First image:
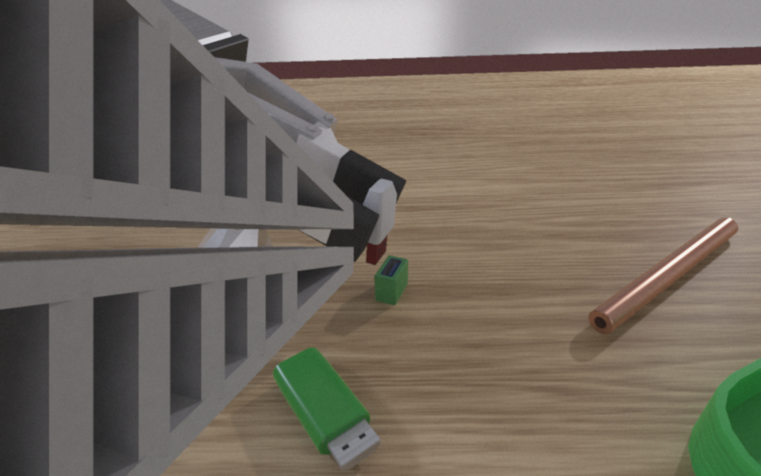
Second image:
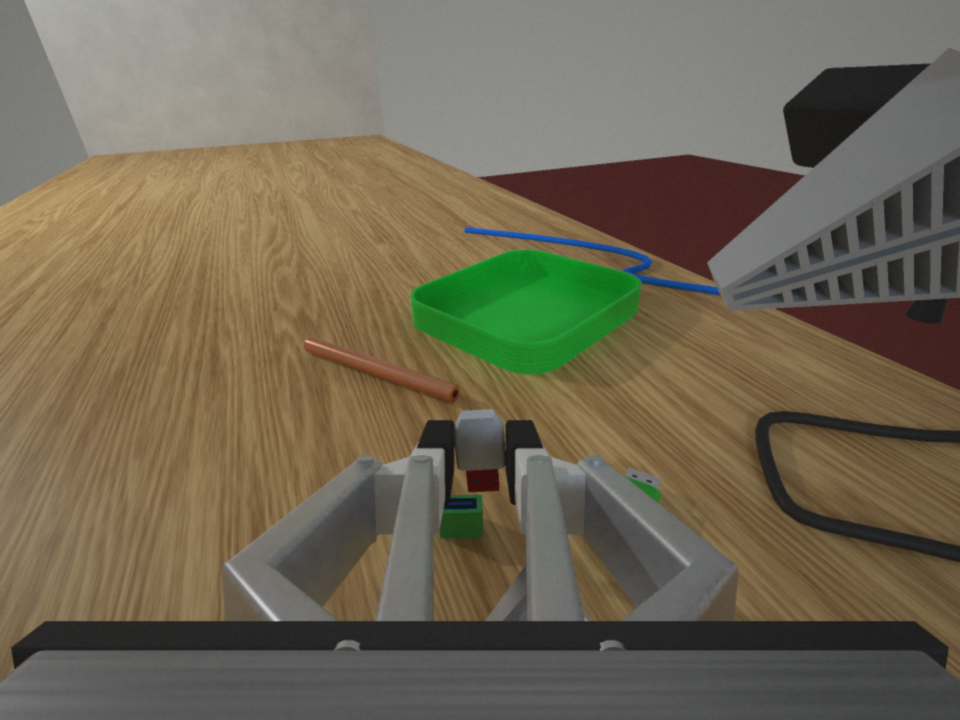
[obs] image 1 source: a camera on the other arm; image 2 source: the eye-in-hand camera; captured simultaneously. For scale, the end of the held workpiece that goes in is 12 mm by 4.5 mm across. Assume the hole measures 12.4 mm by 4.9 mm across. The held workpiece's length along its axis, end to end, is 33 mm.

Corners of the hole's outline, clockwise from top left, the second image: (445, 499), (475, 498), (475, 508), (444, 508)
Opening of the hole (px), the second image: (460, 503)
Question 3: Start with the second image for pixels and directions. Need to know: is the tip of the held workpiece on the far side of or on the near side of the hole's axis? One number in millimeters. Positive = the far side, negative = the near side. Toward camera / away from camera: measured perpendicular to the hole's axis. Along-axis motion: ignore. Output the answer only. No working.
-3.5
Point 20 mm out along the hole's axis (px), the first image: (390, 229)
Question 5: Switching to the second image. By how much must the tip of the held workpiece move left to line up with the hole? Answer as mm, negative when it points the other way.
9.4
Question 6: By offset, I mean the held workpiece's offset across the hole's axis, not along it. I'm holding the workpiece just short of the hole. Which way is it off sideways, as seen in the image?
Right.
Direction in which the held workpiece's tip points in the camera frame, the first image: [-0.06, 0.84, 0.54]
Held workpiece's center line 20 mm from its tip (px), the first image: (379, 216)
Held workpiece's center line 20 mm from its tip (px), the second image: (480, 445)
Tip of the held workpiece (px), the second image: (483, 488)
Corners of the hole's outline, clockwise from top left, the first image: (391, 258), (401, 260), (391, 276), (381, 274)
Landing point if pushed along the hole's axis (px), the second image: (484, 509)
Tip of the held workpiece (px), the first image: (376, 257)
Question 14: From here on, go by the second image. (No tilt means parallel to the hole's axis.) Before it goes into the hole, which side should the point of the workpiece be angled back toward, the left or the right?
It should be angled back toward the left.
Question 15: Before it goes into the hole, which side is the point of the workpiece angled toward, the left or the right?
It's angled toward the right.
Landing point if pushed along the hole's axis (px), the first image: (377, 278)
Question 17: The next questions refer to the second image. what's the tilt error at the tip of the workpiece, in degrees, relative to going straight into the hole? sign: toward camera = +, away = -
+5°
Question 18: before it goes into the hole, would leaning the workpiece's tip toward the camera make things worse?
yes
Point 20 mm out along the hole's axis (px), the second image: (457, 466)
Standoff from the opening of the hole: 11.5 mm
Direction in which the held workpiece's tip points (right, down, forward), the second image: [0.07, 0.89, 0.45]
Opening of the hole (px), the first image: (391, 267)
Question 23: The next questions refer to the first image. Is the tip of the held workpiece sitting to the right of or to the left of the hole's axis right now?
Left
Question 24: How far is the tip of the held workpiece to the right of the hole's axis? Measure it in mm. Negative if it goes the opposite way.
-6.6
